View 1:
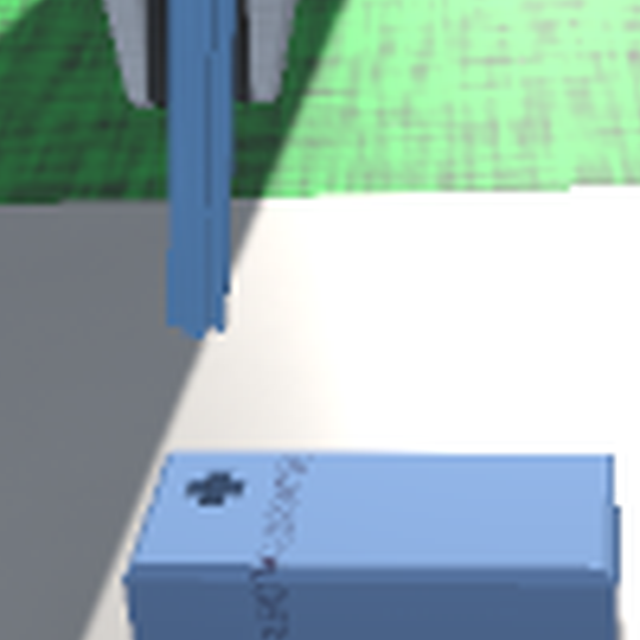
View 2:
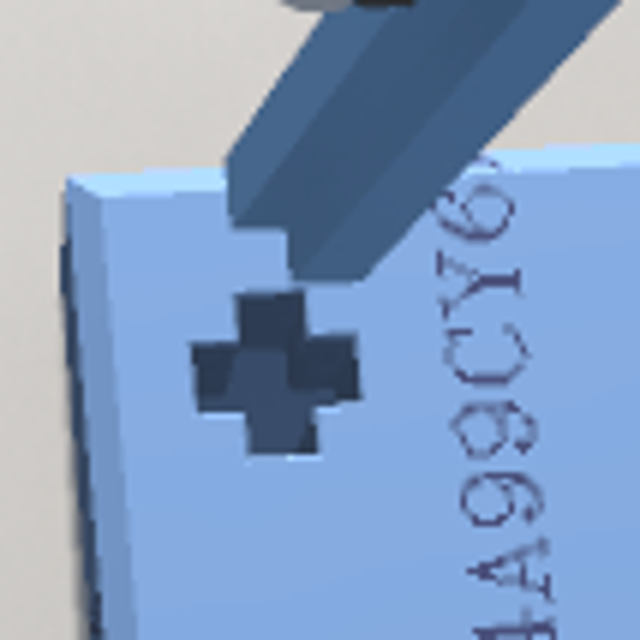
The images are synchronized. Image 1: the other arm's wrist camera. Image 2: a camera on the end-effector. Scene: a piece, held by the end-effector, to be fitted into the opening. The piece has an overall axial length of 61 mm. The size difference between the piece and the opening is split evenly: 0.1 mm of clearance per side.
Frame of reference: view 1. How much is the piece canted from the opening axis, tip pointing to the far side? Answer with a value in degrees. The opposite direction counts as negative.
2
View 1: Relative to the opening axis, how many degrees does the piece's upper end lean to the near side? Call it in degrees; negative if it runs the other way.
2
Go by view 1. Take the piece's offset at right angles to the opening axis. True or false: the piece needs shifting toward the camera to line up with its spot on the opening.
True
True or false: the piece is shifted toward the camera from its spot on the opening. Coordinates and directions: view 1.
False
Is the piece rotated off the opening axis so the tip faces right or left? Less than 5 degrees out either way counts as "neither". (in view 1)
left
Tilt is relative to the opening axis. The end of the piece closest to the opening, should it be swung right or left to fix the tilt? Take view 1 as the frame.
It should be swung right.
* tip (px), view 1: (197, 323)
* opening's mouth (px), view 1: (215, 487)
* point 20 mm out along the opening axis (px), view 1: (199, 370)
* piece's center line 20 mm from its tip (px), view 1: (200, 195)
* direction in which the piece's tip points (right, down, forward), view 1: [-0.08, 0.83, 0.55]
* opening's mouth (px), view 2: (276, 374)
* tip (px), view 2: (317, 192)
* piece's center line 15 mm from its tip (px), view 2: (398, 91)
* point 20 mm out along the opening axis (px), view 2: (309, 277)
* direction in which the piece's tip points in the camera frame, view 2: [-0.24, 0.12, 0.96]
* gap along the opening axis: 26 mm
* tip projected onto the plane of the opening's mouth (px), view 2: (274, 332)
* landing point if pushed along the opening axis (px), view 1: (218, 479)
